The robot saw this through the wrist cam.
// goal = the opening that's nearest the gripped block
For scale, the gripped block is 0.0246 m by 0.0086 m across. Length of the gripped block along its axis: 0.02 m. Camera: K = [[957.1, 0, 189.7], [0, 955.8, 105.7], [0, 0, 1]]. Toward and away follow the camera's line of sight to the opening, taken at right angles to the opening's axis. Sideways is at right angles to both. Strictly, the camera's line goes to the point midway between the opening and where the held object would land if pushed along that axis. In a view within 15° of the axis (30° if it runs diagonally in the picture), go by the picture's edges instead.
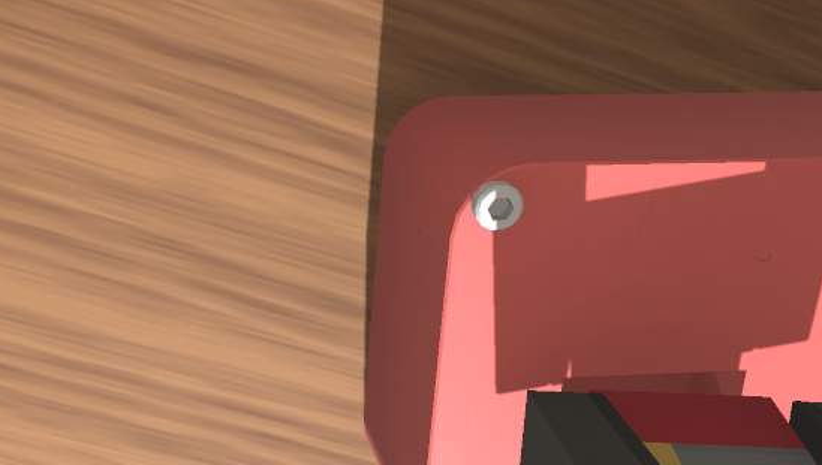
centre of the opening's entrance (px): [649, 408]
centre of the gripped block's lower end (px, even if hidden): [670, 413]
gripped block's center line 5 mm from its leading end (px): [685, 440]
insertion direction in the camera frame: [-0.09, -0.29, 0.95]
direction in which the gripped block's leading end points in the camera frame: [0.04, -0.46, 0.89]
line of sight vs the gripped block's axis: 49 degrees
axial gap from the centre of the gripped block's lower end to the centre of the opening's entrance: 5 mm
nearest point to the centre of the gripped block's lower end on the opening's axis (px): [667, 428]
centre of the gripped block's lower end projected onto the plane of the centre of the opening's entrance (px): [652, 394]
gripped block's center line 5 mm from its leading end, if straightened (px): [691, 435]
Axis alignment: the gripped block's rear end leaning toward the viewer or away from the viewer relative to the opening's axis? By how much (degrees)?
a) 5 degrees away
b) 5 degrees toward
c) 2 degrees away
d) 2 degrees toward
c
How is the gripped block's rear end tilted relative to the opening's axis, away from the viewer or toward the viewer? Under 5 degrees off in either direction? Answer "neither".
neither
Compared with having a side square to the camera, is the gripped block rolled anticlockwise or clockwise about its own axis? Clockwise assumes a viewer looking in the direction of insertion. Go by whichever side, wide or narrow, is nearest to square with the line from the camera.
clockwise
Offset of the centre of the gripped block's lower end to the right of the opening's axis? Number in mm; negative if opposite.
+2
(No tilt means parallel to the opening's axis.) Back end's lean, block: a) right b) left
b
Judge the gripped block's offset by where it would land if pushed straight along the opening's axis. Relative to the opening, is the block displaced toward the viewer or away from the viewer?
Toward the viewer
